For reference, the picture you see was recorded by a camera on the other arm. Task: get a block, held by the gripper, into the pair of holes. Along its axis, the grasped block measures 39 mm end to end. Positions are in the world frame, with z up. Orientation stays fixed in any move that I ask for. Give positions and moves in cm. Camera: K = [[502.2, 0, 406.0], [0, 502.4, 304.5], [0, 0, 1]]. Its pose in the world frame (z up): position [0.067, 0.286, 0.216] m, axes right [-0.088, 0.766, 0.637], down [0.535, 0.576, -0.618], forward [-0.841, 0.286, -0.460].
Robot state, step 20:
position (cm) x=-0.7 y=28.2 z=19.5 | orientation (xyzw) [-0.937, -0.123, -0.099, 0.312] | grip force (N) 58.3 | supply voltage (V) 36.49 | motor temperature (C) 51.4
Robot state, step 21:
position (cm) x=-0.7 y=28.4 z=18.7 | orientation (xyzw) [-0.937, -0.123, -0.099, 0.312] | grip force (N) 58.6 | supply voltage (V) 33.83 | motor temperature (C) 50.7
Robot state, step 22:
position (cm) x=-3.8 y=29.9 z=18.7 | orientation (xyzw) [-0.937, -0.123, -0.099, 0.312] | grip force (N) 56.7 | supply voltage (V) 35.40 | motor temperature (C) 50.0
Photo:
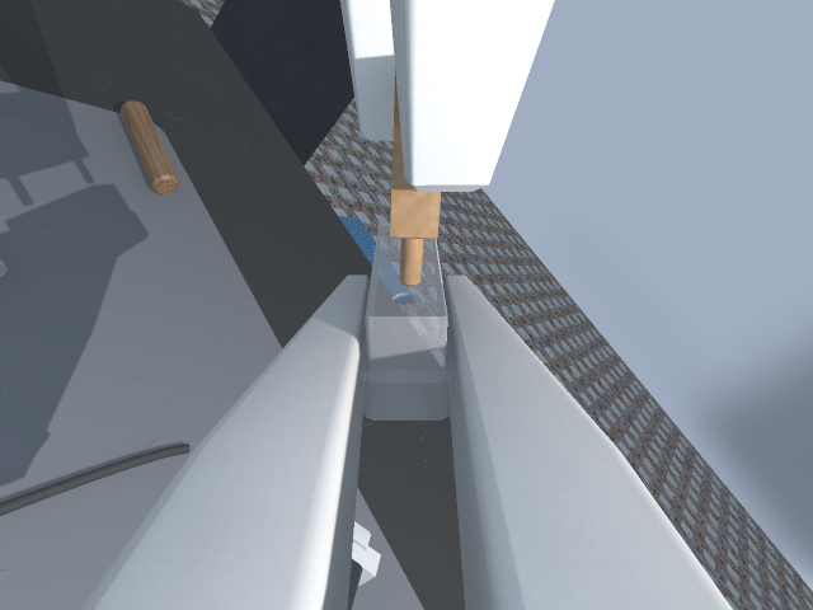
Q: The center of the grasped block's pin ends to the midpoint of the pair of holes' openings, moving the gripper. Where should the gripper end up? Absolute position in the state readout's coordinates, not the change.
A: x=-3.7 y=30.0 z=18.5

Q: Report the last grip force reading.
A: 56.7 N

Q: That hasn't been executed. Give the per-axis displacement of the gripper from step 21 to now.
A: x=-3.1 y=1.5 z=0.0
